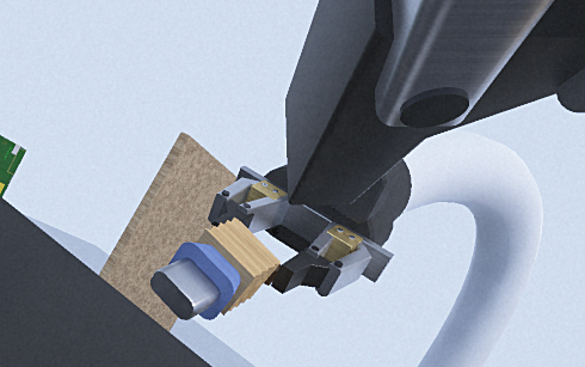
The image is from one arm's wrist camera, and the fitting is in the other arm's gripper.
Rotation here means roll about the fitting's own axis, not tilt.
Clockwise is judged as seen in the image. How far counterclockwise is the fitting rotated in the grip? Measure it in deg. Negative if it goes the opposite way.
-12.4
